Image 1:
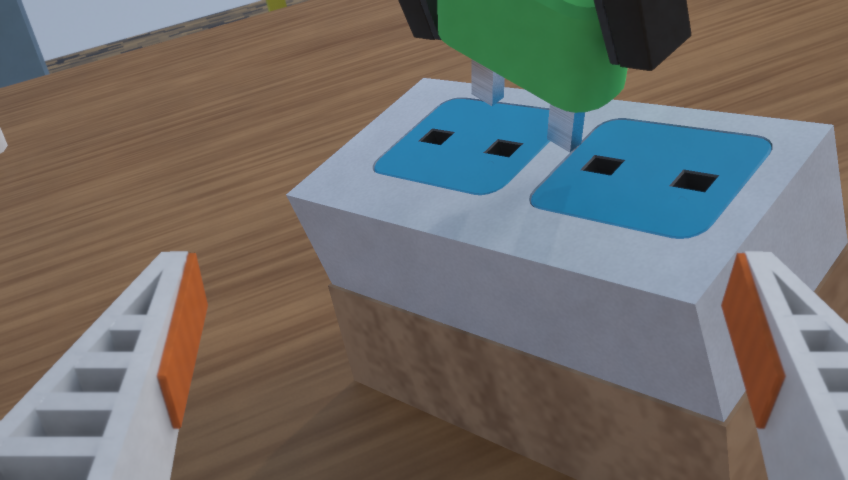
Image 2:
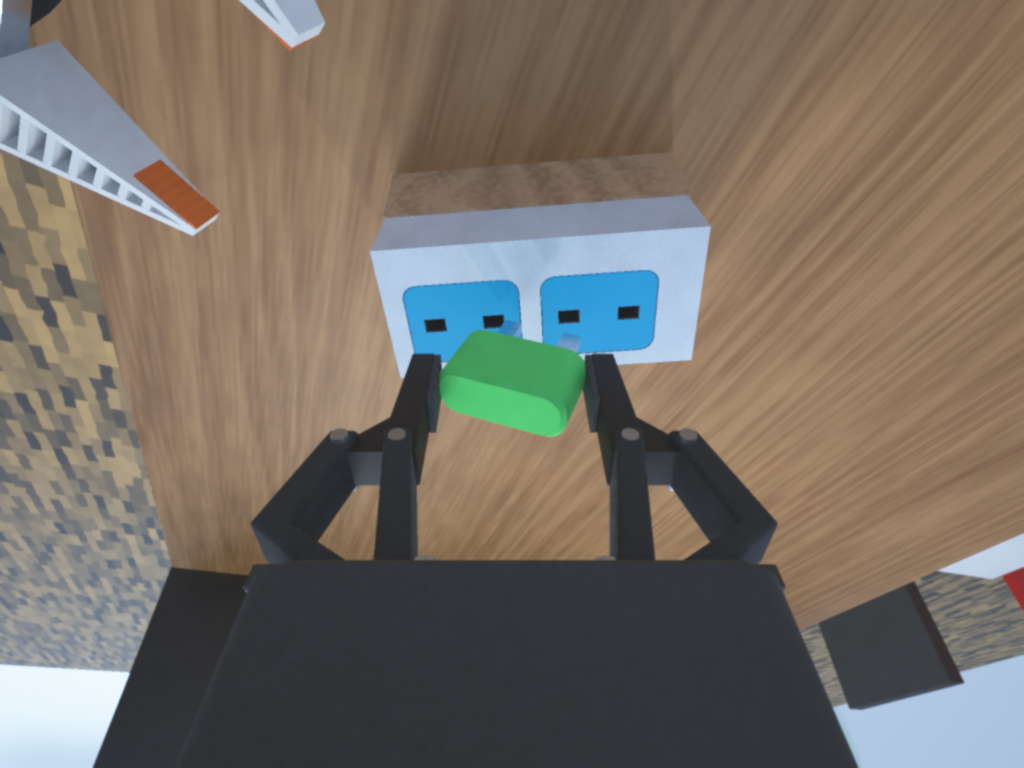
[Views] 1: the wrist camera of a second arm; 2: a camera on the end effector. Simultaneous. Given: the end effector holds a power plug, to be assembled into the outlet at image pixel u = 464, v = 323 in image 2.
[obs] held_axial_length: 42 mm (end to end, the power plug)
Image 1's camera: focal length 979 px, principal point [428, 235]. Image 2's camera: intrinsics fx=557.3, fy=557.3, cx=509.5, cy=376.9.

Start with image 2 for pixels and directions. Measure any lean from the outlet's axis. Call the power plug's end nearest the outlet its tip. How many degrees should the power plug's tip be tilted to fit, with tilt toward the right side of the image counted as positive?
-22°

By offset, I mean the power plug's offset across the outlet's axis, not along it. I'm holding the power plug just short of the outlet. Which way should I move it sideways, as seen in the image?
Left.

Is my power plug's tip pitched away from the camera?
No.

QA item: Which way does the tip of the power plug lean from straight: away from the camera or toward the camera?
The tip leans 4° toward the camera.

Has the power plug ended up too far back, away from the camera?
No

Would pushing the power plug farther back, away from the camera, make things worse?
No

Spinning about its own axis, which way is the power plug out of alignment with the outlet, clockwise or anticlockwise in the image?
It's out clockwise.

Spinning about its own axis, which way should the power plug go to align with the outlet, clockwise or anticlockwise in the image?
It should go anticlockwise.

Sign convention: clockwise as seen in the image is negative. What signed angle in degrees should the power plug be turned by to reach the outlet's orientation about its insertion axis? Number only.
4
